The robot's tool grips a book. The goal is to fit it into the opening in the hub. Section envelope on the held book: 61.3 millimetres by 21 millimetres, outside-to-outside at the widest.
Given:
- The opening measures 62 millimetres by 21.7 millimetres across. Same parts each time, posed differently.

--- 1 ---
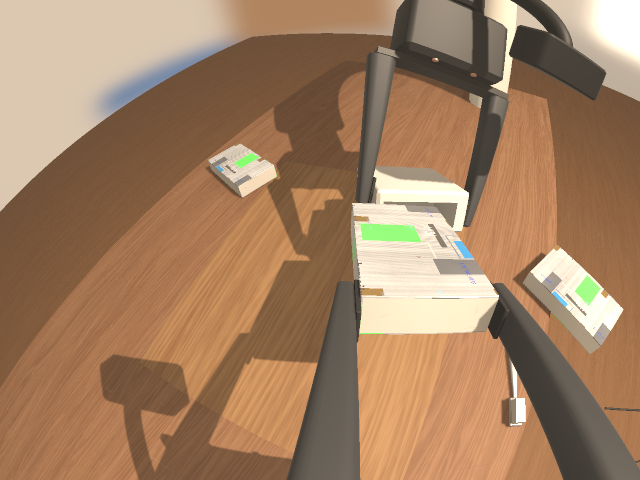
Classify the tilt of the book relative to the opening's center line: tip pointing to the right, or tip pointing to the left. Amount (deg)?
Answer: 8° right

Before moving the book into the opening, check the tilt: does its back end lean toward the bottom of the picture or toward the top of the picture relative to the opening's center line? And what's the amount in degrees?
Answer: 0°

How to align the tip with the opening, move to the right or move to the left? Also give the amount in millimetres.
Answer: 25 mm right

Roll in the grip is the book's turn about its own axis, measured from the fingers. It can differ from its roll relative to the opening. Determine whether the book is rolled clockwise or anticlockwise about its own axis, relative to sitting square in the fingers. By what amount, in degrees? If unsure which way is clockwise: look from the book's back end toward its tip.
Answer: 0°

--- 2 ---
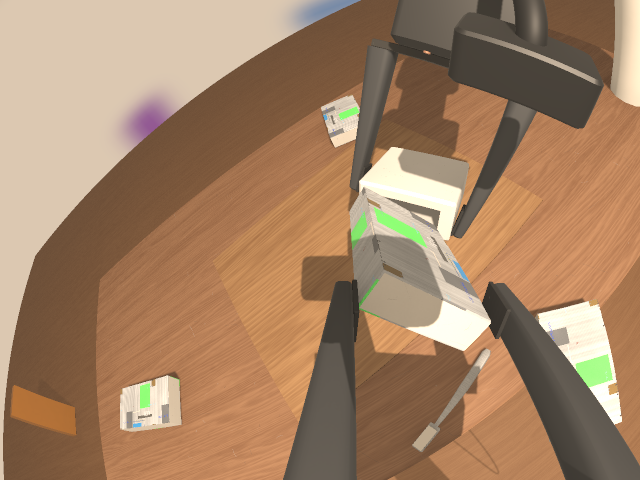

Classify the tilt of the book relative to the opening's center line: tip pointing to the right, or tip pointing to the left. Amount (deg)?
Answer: 20° left

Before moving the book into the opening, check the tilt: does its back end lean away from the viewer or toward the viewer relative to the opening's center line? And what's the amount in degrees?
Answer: 24° toward

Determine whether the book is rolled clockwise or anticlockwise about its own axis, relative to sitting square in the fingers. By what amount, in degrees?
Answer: 26° clockwise
